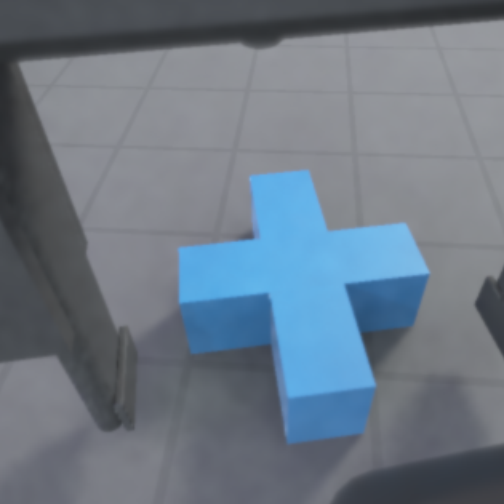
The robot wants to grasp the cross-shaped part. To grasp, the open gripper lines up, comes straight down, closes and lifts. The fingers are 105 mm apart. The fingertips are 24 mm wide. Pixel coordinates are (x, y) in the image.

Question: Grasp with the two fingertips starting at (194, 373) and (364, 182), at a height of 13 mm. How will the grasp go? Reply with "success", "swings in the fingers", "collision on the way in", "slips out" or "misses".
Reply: success
